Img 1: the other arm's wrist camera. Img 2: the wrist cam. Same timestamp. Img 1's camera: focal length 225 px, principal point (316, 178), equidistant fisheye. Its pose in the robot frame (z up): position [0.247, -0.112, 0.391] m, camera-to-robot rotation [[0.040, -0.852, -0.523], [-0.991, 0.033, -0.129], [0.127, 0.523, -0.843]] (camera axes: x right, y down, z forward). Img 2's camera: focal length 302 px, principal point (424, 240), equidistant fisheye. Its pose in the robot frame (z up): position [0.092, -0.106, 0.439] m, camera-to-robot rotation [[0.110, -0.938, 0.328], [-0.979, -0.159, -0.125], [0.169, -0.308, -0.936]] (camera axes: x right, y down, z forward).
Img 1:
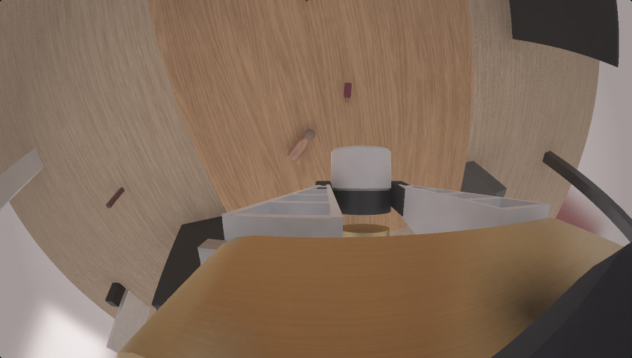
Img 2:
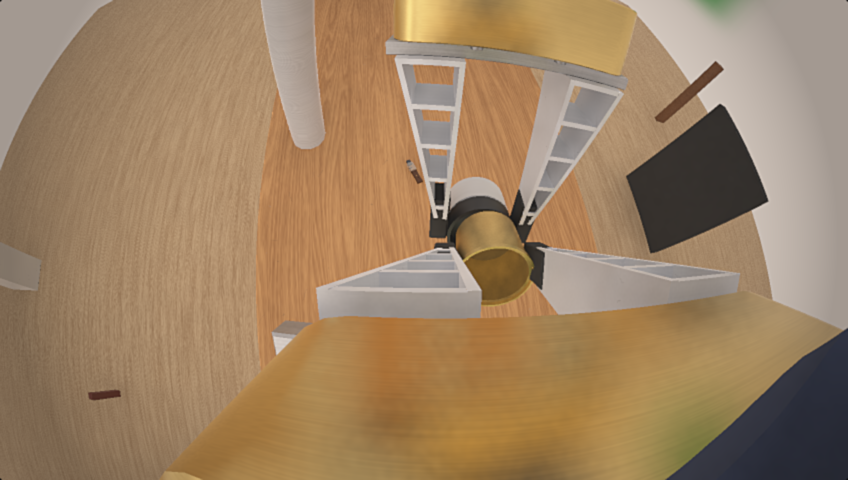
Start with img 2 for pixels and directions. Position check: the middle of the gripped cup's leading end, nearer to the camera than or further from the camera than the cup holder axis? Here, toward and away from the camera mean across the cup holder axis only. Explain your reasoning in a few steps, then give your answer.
Img 2: leading end at (486, 237), cup holder at (480, 237)
Img 1: leading end at (363, 228), cup holder at (360, 210)
Let g be the gap along the axis, d the offset away from img 2's camera, and s the offset to the right in img 2
s ≈ 3.0 mm
In img 2 it looks 0.3 mm out along the axis: 0.62 g + 0.78 d - 0.01 s = 0.3
In img 1 it looks 10.9 mm out along the axis: 0.99 g - 0.12 d + 0.02 s = 10.9
Solving: g = 10.0 mm, d = -7.6 mm
So: Nearer
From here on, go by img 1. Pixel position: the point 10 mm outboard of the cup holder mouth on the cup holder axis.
(360, 225)
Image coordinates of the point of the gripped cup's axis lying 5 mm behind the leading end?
(363, 235)
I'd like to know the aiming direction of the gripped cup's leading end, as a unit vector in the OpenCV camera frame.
[0.00, -1.00, 0.04]
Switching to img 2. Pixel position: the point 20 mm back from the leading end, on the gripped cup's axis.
(491, 261)
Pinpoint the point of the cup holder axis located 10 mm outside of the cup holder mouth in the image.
(482, 248)
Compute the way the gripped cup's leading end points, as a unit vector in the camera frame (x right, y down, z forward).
[0.04, -0.60, 0.80]
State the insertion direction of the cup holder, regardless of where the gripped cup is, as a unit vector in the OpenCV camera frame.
[0.04, -0.62, 0.78]
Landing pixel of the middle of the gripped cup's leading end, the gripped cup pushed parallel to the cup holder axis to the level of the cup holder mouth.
(484, 226)
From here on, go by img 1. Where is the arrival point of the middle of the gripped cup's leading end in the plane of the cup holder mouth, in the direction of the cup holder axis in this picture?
(363, 212)
